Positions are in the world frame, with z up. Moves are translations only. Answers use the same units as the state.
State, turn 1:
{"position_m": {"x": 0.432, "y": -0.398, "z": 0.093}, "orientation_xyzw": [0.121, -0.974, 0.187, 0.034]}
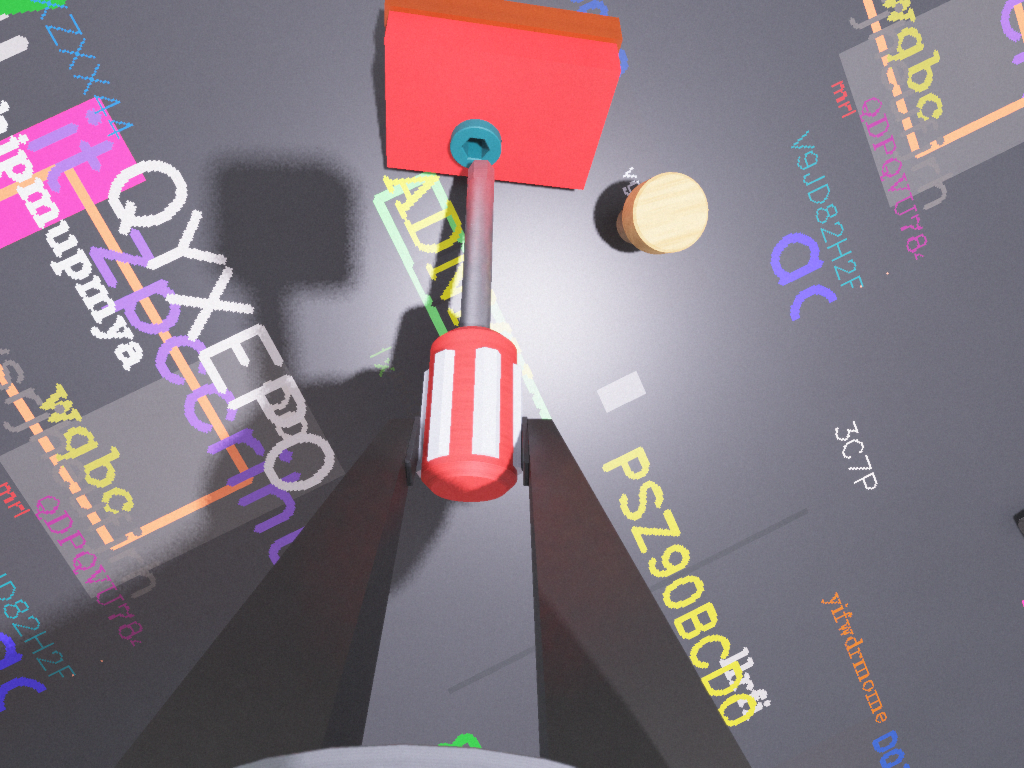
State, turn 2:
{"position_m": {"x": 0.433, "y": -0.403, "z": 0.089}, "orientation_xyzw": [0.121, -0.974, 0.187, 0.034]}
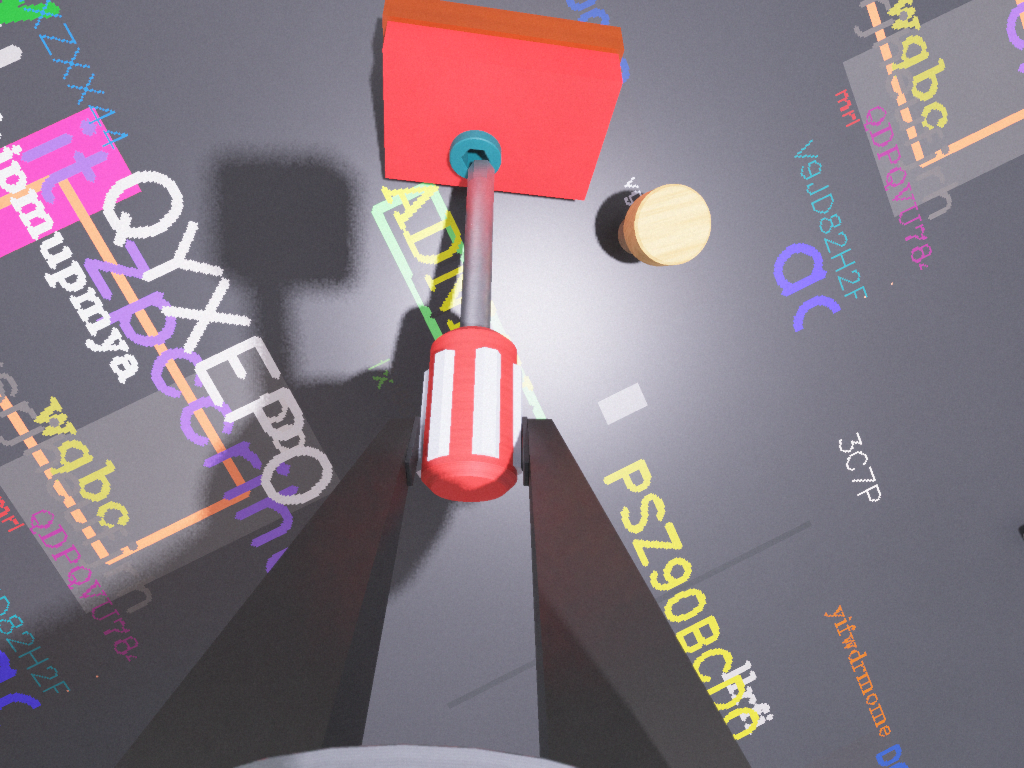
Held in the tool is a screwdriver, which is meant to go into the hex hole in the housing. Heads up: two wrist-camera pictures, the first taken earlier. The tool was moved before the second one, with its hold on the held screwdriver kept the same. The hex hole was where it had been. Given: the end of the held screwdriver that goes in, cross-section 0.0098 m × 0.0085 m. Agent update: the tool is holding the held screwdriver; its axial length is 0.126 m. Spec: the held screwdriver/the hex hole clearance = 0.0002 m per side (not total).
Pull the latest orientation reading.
[0.121, -0.974, 0.187, 0.034]

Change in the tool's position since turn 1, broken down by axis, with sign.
{"x": 0.001, "y": -0.005, "z": -0.004}
